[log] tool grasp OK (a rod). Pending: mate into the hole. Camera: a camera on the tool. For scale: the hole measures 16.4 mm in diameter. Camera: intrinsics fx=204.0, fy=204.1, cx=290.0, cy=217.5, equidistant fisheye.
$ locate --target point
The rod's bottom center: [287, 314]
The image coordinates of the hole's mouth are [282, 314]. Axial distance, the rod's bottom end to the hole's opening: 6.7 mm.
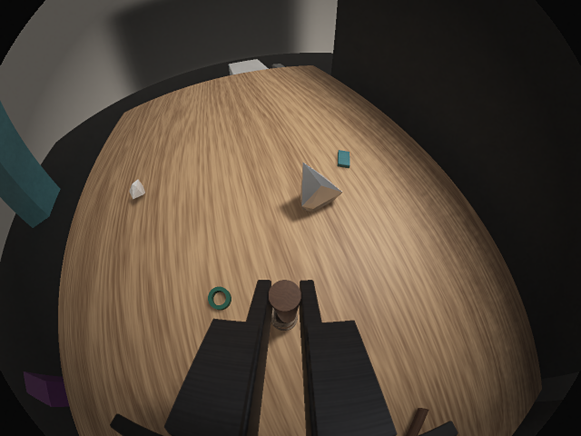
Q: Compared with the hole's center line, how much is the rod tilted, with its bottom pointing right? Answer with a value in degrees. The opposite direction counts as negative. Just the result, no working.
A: 0
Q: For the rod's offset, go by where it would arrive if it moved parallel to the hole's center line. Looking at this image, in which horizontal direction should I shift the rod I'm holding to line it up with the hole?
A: To the left.
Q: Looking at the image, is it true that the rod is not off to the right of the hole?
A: No
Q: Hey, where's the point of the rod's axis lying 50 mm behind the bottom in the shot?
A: [286, 306]
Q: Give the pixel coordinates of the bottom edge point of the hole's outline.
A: [282, 323]
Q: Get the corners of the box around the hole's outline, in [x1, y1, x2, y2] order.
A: [273, 305, 292, 323]
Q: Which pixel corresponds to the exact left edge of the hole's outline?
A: [273, 314]
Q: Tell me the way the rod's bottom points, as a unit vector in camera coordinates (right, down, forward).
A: [0.00, 0.55, 0.84]
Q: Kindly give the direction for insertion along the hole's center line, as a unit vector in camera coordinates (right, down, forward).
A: [0.00, 0.55, 0.84]
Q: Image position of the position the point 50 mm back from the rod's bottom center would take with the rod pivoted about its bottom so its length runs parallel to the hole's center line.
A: [286, 306]
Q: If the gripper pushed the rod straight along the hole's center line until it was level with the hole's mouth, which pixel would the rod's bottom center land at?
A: [287, 315]
